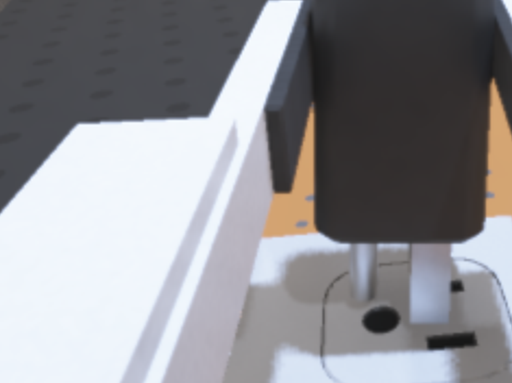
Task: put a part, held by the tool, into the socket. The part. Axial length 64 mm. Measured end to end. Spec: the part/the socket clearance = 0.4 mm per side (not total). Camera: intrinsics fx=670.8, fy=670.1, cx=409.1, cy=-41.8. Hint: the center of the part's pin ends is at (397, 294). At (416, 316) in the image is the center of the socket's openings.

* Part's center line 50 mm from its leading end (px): (403, 14)
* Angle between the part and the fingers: 95.0°
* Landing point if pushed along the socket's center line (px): (398, 304)

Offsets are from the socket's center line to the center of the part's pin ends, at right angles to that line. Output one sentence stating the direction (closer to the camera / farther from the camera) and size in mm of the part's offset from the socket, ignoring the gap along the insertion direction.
The part is 3 mm farther from the camera.

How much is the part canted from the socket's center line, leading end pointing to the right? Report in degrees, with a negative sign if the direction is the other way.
-3.9

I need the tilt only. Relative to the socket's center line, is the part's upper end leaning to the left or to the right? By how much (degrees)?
Right, 3.9°

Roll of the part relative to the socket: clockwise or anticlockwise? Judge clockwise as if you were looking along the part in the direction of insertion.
Clockwise

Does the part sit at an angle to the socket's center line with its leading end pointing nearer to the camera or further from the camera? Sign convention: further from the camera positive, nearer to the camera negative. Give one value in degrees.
-0.1

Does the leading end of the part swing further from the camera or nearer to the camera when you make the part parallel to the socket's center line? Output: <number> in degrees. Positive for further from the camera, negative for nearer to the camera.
+0.1
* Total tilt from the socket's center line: 3.9°
